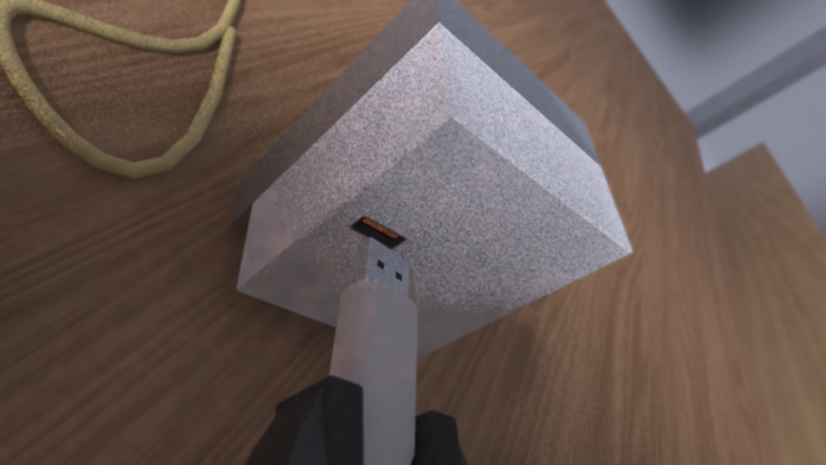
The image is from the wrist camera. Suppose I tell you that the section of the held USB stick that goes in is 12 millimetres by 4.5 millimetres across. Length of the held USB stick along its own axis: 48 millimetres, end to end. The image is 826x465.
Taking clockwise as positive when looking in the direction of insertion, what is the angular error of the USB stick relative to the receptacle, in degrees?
3°
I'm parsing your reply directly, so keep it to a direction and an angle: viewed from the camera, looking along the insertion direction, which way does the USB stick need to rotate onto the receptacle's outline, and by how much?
counterclockwise 3°
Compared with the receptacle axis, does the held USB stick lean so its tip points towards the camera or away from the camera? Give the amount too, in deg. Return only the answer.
away, 4 degrees
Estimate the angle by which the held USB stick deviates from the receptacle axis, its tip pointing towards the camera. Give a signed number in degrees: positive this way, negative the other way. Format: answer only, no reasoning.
-4
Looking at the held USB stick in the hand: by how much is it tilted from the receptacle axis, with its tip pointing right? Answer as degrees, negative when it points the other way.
4
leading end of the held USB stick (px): (384, 254)
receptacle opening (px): (378, 233)
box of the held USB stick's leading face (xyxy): [356, 235, 410, 271]
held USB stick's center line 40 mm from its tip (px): (368, 438)
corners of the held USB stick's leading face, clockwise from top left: (356, 245), (371, 235), (410, 262), (396, 271)
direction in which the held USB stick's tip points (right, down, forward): [0.03, -0.74, 0.67]
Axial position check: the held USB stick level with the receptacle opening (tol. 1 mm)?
no
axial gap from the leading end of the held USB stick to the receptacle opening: 5.4 mm
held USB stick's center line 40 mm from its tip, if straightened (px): (386, 443)
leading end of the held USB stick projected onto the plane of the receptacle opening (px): (383, 234)
